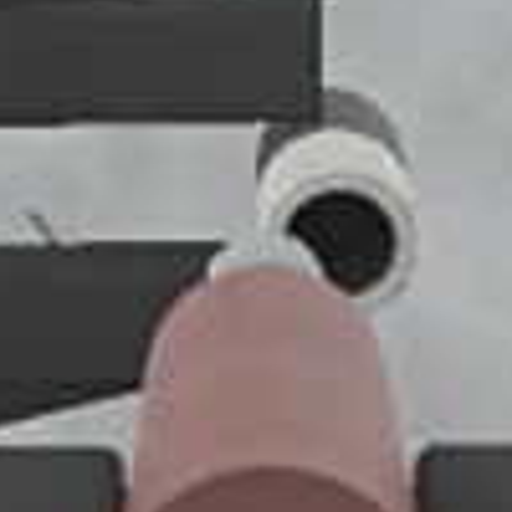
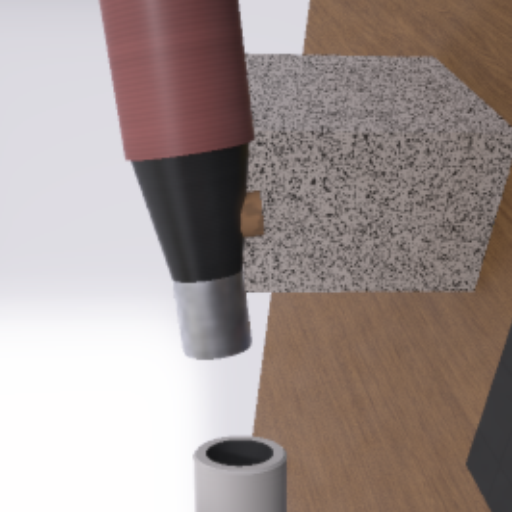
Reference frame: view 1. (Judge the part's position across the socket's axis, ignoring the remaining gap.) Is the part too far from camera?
No

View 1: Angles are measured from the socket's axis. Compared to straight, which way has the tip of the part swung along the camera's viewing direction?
Away from the camera

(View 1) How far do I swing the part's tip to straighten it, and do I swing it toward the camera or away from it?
6°, toward the camera

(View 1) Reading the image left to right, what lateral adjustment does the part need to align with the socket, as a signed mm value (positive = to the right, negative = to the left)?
+6 mm

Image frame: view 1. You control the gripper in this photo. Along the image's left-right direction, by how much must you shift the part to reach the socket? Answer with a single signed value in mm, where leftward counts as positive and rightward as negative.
-6 mm
